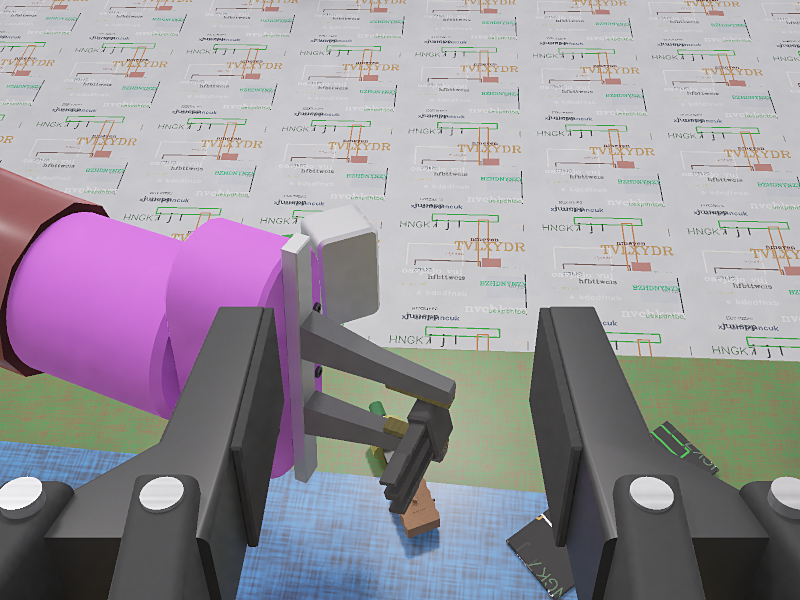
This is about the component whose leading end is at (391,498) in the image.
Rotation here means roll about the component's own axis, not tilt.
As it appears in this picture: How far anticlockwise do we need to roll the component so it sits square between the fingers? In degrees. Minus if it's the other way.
-17

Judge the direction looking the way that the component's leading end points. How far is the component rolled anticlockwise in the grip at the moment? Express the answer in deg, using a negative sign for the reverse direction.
-17
